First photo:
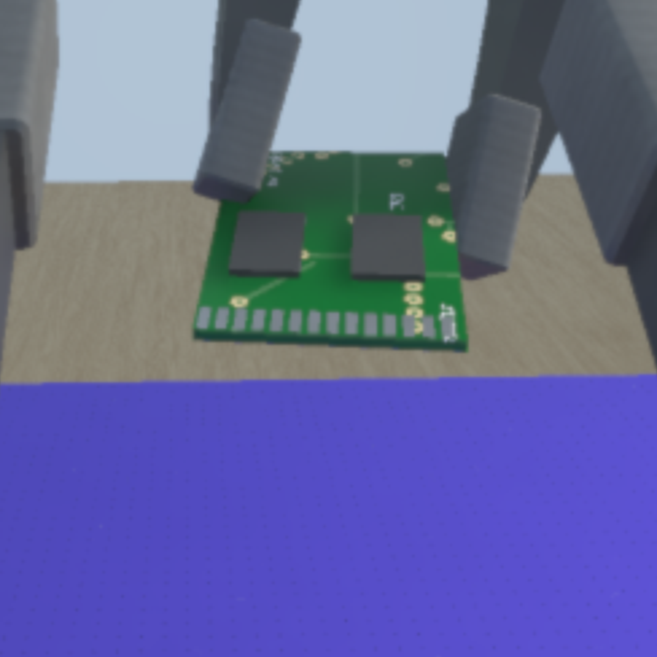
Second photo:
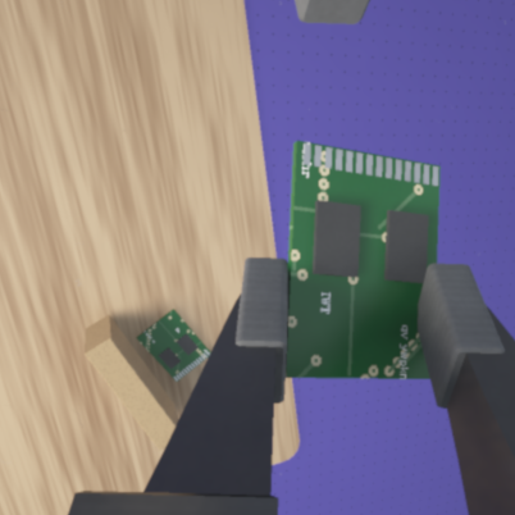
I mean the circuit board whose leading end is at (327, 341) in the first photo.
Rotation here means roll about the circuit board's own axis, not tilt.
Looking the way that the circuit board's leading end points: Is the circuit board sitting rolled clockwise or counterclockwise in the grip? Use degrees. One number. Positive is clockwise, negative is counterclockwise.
+20
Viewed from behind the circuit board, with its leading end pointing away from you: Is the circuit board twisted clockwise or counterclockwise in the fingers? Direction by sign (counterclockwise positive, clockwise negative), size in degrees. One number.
-20
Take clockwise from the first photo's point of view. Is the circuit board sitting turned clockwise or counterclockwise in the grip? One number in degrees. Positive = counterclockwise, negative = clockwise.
+20
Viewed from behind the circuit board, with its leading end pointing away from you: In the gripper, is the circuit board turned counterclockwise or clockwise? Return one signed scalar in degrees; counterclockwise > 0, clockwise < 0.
-20
